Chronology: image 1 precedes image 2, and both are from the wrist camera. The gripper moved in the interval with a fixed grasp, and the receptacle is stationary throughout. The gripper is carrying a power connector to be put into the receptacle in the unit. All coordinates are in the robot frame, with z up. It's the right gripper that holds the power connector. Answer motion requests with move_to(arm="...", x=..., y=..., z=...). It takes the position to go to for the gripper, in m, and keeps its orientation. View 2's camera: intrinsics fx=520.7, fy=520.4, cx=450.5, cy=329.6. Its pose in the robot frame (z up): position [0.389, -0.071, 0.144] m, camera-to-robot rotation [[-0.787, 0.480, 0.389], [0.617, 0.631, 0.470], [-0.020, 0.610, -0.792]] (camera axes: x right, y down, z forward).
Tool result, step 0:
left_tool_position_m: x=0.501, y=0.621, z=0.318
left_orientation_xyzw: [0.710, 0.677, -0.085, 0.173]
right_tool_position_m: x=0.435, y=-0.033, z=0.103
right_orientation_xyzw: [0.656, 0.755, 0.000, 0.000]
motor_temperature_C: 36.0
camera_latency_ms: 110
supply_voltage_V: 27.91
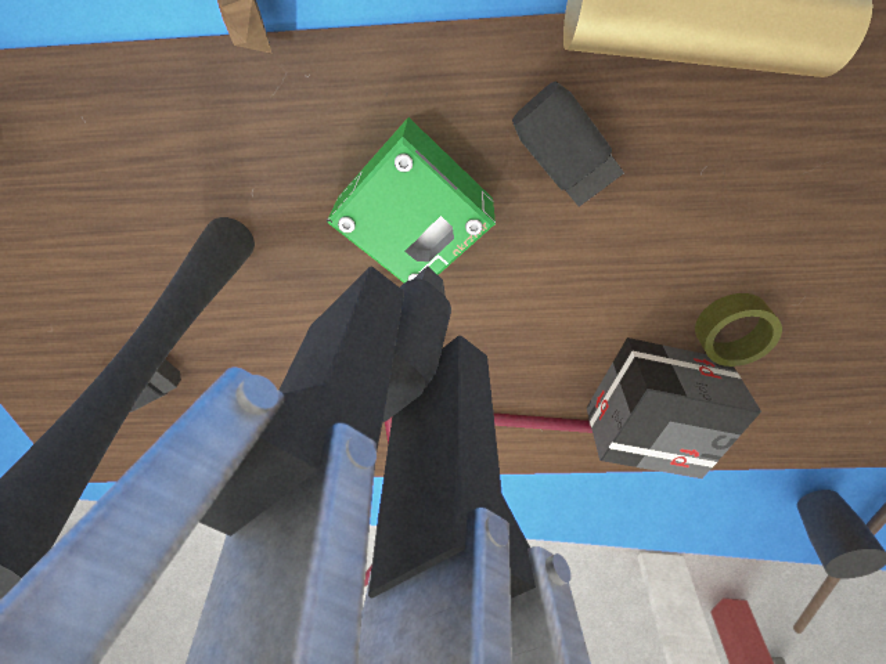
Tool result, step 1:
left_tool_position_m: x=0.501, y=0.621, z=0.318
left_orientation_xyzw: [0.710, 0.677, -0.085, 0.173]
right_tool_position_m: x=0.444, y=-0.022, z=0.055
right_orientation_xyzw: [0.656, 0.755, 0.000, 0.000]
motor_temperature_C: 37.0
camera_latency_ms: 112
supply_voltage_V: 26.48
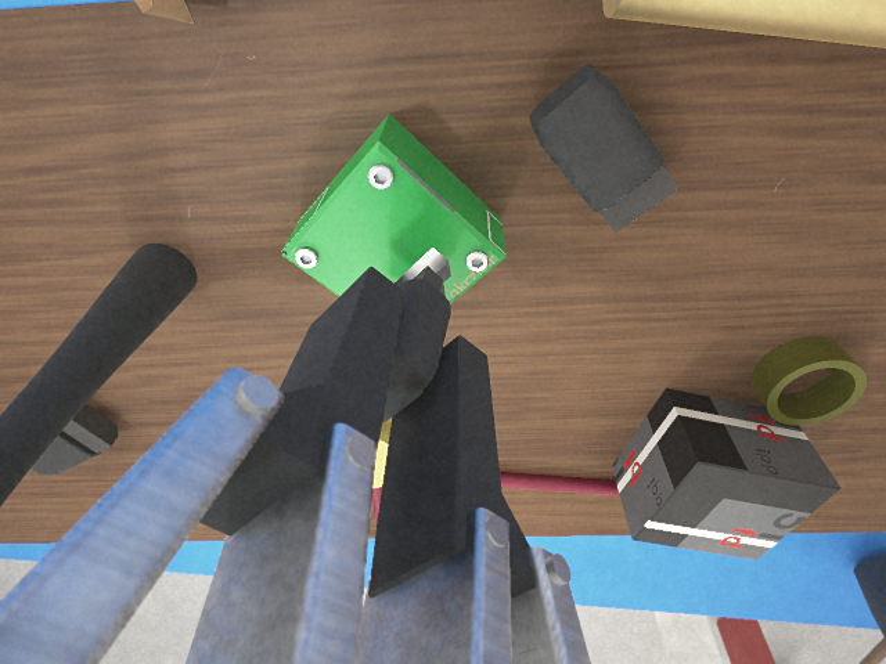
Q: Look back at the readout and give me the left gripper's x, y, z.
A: x=0.501, y=0.621, z=0.318

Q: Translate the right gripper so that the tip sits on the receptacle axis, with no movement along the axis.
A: move_to(arm="right", x=0.443, y=-0.022, z=0.055)

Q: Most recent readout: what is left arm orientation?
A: [0.710, 0.677, -0.085, 0.173]

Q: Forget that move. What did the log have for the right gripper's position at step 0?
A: x=0.435, y=-0.033, z=0.103

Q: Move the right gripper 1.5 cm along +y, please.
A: move_to(arm="right", x=0.444, y=-0.007, z=0.055)
